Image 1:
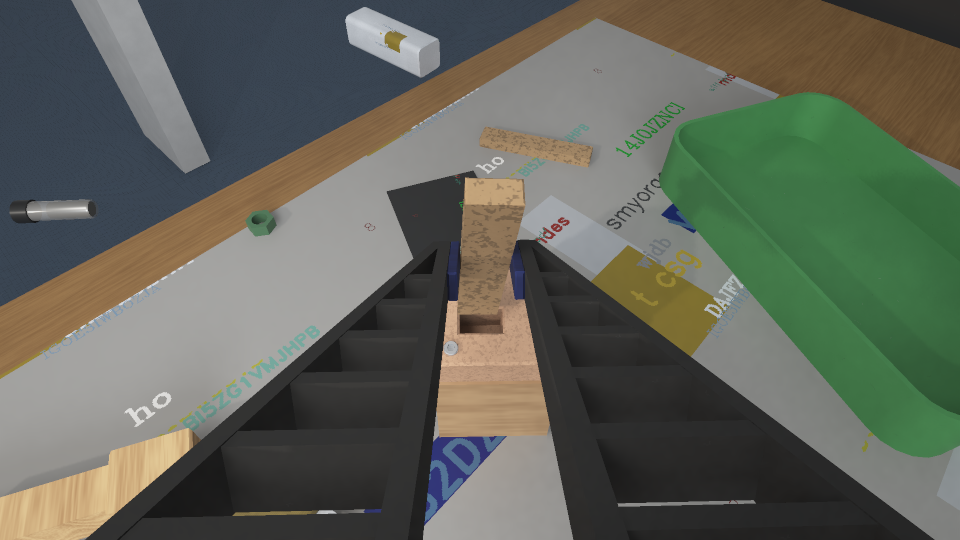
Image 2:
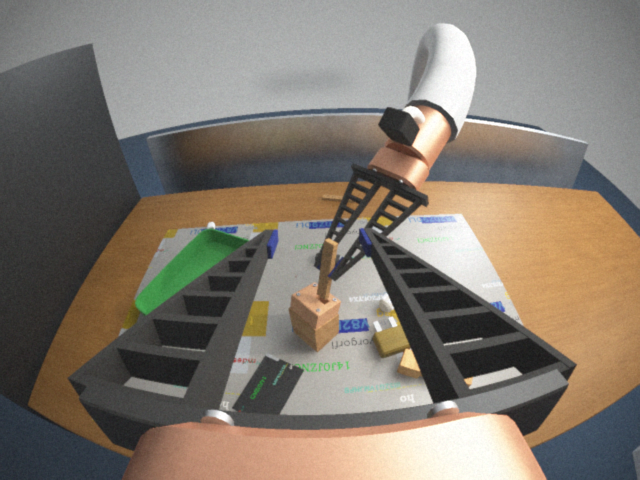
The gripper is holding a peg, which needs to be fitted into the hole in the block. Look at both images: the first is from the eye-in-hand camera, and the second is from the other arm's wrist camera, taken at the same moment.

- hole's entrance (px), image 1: (481, 320)
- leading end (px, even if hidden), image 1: (477, 305)
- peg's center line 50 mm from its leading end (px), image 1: (488, 233)
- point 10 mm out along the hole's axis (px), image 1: (481, 309)
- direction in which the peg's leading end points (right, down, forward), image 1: [-0.07, 0.41, 0.91]
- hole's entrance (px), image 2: (322, 299)
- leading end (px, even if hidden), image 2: (322, 296)
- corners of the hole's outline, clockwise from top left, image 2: (315, 297), (320, 294), (329, 301), (324, 304)
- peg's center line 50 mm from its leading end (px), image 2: (328, 258)
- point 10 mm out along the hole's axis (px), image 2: (323, 292)
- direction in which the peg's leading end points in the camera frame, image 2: [-0.11, 0.87, 0.48]
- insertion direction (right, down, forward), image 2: [-0.14, 0.85, 0.51]
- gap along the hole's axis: 6.9 mm
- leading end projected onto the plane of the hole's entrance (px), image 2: (321, 300)
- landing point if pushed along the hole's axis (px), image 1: (476, 312)
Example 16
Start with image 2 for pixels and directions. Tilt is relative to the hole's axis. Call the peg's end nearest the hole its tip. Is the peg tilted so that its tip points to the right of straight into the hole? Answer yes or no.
yes
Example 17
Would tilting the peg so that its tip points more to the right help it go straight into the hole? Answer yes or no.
no
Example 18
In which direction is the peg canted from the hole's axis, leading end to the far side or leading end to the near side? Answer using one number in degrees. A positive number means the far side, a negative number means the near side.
-2
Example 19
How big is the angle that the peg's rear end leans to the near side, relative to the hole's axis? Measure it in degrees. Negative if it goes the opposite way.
-2
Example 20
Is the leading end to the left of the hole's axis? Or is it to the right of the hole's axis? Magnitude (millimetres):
left, 0.5 mm
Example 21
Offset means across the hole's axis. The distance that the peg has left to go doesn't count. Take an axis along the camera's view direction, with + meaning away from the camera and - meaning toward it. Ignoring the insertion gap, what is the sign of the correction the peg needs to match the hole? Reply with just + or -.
+
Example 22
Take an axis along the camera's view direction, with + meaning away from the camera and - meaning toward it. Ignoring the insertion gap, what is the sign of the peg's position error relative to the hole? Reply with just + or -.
-
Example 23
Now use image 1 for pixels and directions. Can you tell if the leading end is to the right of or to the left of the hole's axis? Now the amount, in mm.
left, 1.5 mm
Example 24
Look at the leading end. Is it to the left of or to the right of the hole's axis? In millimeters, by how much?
left, 1.5 mm
